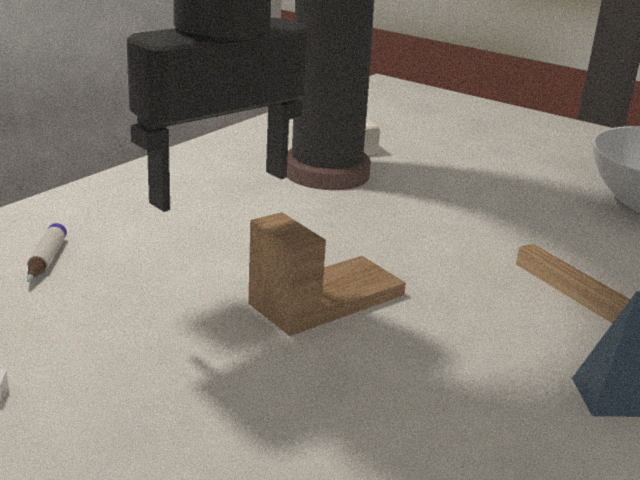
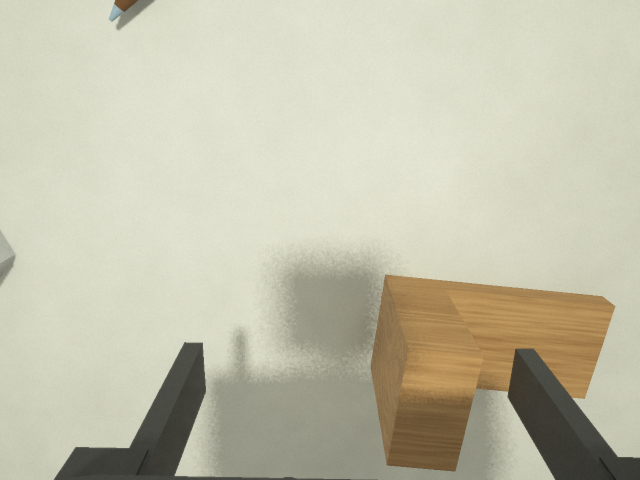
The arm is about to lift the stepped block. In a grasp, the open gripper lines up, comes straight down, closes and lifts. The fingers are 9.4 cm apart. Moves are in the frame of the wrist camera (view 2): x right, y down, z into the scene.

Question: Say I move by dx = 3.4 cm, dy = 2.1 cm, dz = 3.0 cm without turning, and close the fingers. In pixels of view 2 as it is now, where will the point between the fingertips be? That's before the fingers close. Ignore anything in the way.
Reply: (441, 403)

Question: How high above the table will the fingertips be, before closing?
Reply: 7.2 cm

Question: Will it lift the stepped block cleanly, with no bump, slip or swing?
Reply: No

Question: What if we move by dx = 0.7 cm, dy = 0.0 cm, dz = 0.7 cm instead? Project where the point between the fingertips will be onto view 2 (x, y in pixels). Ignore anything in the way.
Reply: (376, 361)

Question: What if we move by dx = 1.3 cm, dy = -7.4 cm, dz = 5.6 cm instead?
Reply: (378, 159)

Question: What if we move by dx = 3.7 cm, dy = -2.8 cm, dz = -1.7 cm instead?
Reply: (496, 283)
